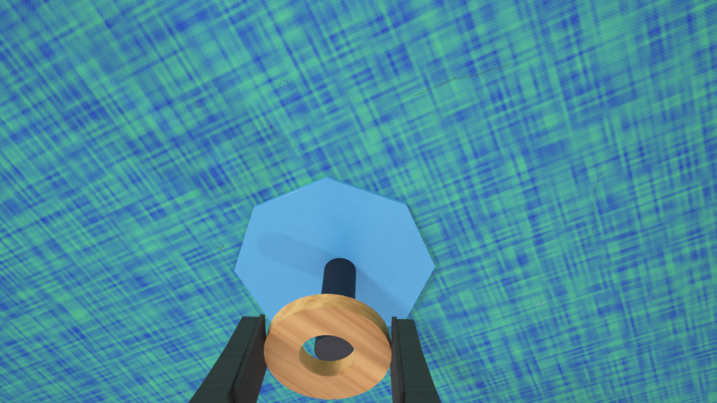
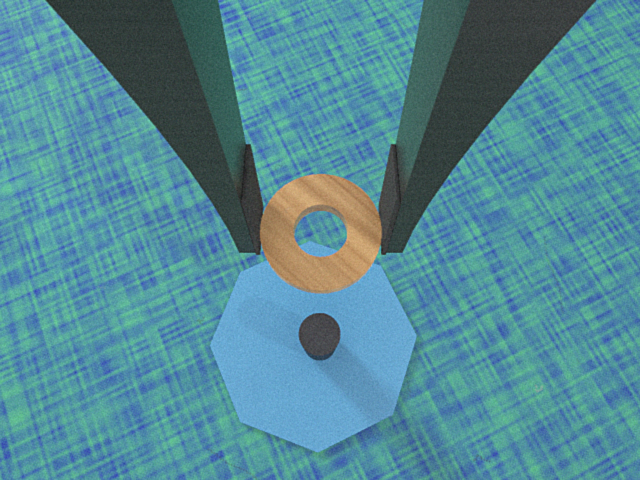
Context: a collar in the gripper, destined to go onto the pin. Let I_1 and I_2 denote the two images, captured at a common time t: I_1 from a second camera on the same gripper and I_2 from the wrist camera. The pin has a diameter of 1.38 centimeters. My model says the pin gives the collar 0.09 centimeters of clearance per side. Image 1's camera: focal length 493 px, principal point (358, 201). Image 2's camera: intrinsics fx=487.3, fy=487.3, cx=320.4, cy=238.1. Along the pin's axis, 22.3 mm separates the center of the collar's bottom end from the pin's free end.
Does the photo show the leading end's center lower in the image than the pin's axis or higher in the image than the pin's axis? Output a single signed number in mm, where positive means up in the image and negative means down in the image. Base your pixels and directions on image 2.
26.7

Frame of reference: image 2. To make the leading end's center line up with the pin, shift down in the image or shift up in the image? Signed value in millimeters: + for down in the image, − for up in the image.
26.7

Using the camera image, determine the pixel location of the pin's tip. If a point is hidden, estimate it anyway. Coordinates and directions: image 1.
(333, 350)

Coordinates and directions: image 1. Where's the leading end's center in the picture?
(328, 341)

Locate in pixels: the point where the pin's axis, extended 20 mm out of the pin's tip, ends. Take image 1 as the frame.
(330, 398)

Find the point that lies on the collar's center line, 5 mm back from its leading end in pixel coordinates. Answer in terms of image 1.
(327, 354)

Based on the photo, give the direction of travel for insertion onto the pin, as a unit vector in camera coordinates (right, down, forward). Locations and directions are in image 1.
[0.02, -0.49, 0.87]

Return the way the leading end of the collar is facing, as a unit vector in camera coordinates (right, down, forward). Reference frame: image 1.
[0.02, -0.49, 0.87]

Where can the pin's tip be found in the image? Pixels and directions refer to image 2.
(319, 333)

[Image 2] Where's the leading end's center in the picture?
(320, 235)

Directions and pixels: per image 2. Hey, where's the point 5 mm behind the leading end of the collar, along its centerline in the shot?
(320, 230)

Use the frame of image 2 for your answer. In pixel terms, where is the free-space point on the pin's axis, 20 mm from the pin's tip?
(319, 327)

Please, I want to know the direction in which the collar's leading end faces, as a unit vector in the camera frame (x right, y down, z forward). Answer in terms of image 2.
[0.00, 0.28, 0.96]

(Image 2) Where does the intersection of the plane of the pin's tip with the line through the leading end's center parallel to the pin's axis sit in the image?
(320, 254)

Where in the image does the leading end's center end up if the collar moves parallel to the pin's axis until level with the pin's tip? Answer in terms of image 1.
(333, 290)
